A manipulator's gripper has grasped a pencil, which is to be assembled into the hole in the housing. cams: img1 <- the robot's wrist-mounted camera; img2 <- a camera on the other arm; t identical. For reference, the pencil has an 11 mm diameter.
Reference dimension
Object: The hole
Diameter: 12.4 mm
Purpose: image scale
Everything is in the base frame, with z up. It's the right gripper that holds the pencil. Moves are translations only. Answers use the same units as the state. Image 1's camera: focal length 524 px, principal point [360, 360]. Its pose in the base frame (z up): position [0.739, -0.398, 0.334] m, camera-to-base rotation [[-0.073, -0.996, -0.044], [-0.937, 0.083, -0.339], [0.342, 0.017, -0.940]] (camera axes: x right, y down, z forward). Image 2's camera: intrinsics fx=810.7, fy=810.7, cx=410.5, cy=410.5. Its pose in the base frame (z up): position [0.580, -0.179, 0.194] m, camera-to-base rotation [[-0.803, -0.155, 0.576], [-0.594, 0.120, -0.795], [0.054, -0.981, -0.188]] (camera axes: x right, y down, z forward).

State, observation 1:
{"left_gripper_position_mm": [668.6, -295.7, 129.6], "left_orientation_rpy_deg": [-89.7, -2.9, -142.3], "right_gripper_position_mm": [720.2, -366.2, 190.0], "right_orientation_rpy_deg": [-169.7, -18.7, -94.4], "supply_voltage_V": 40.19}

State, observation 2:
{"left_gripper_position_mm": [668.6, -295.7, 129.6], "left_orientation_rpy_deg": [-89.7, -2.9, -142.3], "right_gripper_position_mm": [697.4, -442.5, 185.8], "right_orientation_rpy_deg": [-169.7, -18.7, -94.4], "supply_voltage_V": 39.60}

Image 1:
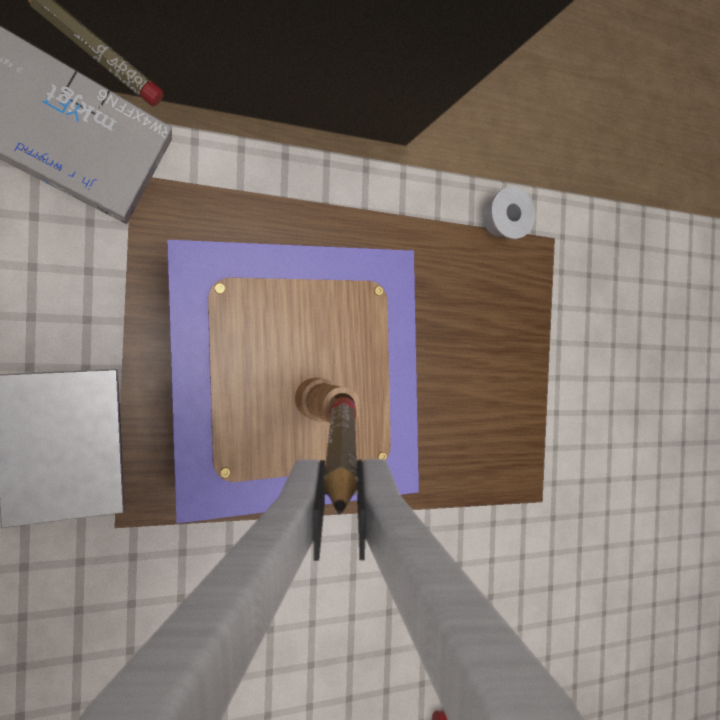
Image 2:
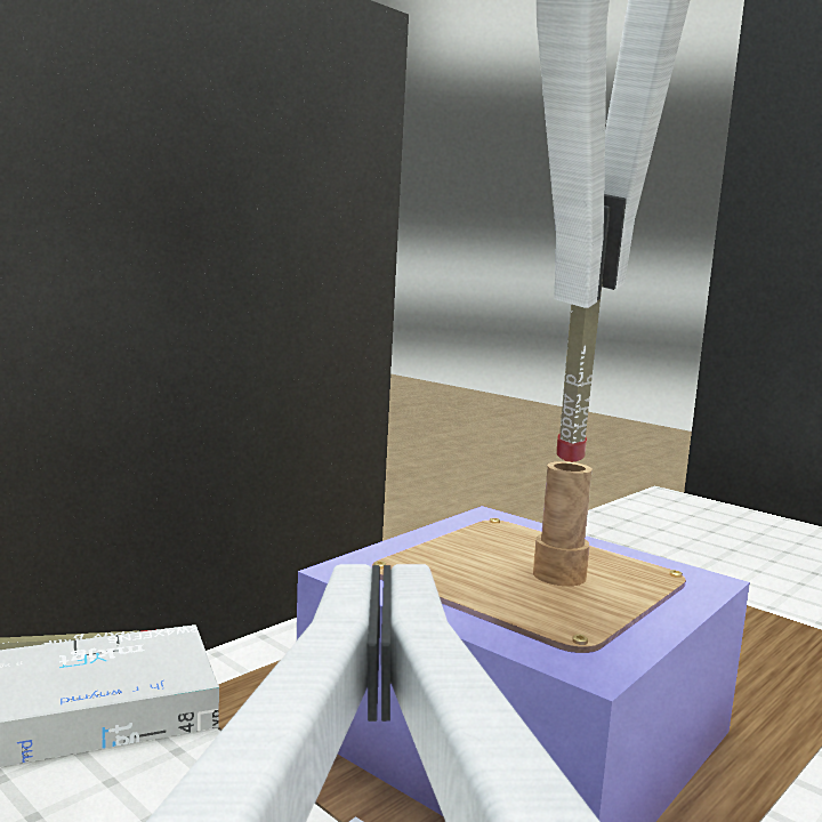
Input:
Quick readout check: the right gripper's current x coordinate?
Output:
697.4
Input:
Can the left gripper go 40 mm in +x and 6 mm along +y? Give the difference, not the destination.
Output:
[40.0, 6.0, 0.0]
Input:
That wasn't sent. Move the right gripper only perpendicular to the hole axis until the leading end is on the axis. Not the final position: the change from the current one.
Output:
[0.3, -1.0, 0.0]
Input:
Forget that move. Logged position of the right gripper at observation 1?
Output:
[720.2, -366.2, 190.0]
